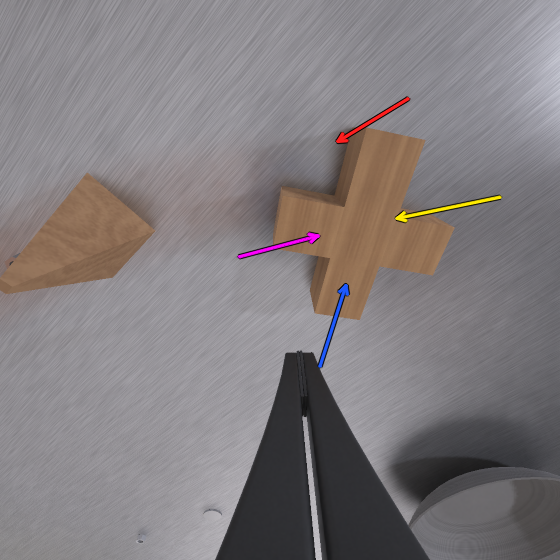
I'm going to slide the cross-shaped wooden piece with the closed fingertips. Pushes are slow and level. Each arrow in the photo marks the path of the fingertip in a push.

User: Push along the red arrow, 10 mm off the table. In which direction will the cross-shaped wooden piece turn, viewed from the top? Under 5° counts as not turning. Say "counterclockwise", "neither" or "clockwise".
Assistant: counterclockwise

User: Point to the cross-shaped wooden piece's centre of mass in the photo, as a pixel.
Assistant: (356, 229)
